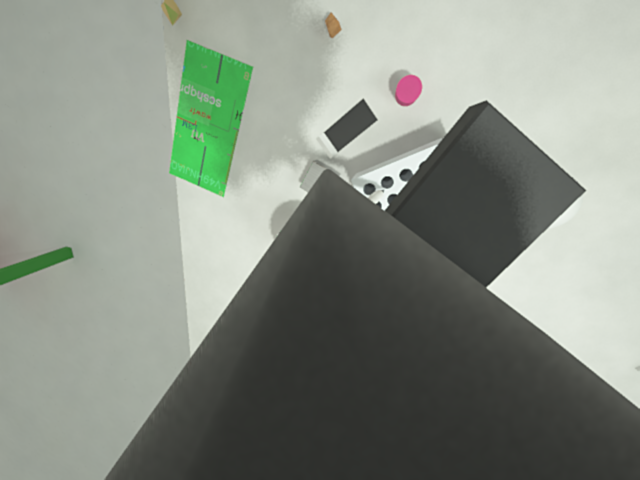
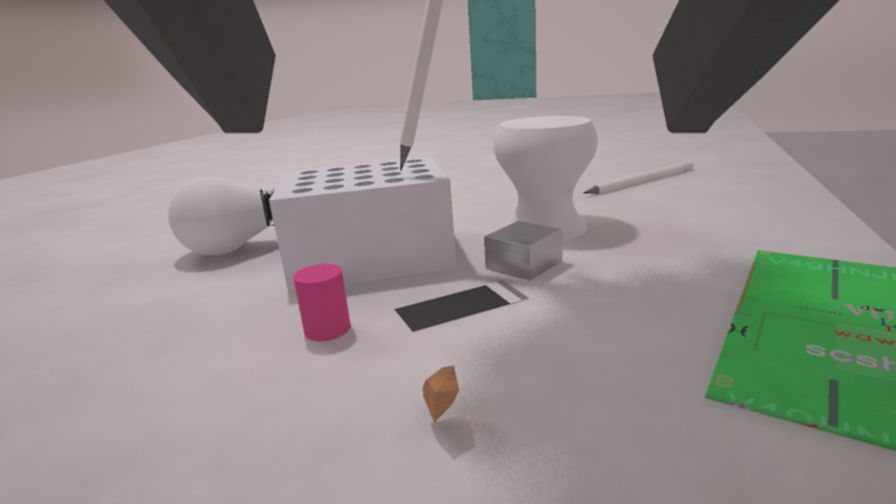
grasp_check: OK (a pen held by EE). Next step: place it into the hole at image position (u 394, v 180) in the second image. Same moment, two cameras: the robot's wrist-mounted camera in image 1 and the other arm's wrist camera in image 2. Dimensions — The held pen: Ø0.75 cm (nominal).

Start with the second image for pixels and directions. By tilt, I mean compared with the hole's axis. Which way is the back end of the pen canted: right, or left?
It's canted right.
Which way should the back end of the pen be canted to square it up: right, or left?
It should be canted left.
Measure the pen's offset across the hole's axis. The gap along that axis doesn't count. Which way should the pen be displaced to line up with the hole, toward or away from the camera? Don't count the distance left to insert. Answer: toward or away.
toward
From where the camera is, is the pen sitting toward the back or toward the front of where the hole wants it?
back
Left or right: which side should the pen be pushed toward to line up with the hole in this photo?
left
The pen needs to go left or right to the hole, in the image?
Left
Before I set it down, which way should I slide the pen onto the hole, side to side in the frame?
Left
